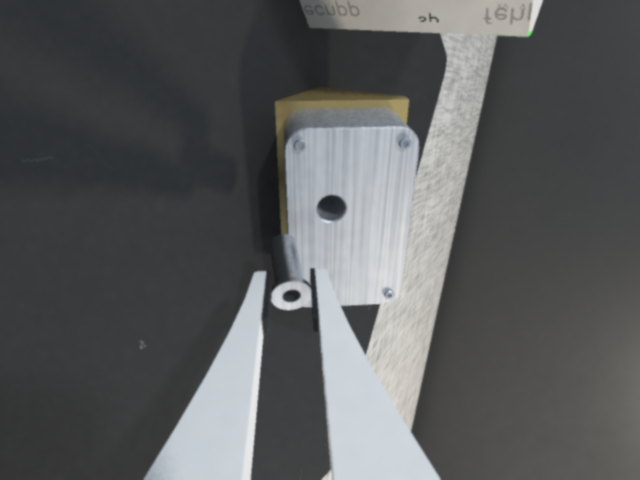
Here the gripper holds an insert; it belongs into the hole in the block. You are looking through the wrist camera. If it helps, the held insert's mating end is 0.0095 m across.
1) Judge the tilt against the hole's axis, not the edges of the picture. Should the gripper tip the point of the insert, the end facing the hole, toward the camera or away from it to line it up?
Away from it
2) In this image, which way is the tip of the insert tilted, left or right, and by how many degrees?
Left, 4.6 degrees
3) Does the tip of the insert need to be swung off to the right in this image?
Yes.
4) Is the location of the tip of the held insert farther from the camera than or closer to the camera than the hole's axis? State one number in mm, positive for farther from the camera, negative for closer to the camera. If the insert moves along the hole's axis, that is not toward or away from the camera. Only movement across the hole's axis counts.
+7.6
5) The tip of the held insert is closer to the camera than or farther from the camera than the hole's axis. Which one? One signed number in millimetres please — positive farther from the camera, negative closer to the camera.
+7.6
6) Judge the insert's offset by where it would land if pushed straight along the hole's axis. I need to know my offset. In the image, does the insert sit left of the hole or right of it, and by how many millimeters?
Left of it, 18.7 mm
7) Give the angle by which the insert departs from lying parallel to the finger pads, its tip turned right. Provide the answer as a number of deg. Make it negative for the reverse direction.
-6.6
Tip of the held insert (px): (283, 244)
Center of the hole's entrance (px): (331, 208)
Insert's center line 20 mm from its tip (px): (289, 284)
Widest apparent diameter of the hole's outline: 29 px
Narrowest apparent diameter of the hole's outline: 26 px
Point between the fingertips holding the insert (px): (291, 276)
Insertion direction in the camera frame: [-0.08, -0.50, 0.86]
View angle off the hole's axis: 26.4 deg
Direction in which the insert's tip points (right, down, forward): [-0.17, -0.64, 0.75]
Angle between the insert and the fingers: 14.6 deg
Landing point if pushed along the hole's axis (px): (282, 232)
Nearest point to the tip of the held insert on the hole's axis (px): (333, 219)
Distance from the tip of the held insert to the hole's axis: 20.2 mm
